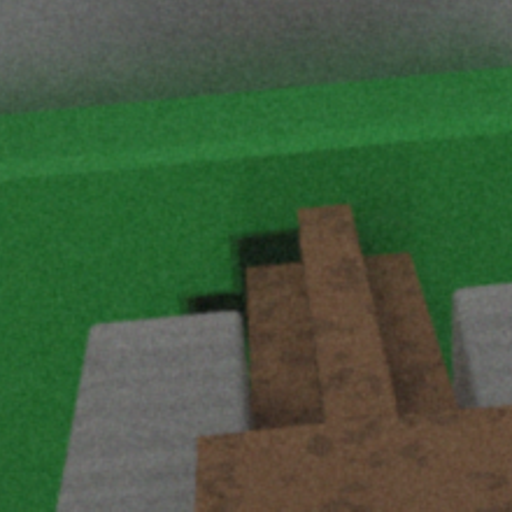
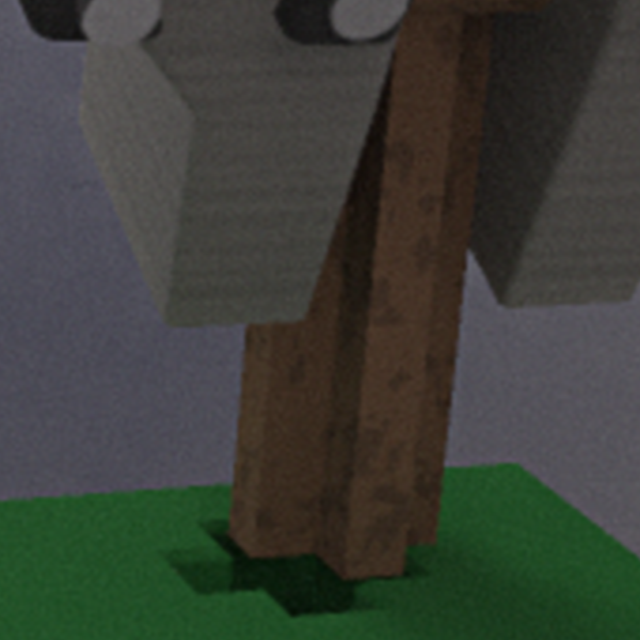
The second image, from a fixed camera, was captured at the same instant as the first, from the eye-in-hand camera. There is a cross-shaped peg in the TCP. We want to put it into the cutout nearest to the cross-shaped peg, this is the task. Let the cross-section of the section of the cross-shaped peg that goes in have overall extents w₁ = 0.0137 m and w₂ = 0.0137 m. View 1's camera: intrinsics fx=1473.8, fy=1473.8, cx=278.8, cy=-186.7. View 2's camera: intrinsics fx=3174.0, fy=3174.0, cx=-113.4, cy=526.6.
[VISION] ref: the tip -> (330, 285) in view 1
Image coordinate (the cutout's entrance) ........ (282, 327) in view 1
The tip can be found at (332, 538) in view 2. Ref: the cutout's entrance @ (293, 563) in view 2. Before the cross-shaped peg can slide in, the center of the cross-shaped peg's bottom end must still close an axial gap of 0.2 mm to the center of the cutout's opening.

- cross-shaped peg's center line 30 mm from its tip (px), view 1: (364, 483)
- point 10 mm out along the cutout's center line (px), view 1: (288, 384)
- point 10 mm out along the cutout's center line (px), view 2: (306, 425)
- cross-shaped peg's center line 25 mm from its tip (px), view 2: (365, 190)
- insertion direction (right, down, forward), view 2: [-0.04, 0.93, 0.37]
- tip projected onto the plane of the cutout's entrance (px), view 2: (332, 540)
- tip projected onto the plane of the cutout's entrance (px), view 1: (330, 284)
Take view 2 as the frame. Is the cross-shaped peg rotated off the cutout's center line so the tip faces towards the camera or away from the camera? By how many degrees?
0°
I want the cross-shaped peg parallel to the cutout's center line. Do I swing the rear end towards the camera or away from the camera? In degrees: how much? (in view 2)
0°
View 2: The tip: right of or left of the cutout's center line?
right
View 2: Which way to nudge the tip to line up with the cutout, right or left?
left
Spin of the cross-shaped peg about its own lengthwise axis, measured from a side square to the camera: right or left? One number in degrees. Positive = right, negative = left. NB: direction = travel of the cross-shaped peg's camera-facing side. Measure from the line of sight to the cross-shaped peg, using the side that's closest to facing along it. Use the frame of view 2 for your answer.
26
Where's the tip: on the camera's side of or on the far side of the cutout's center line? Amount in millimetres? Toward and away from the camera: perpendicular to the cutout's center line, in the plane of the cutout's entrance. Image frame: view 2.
far side, 4.8 mm
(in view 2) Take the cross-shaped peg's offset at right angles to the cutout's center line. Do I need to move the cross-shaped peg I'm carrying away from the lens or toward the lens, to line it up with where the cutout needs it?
I need to move it toward the lens.
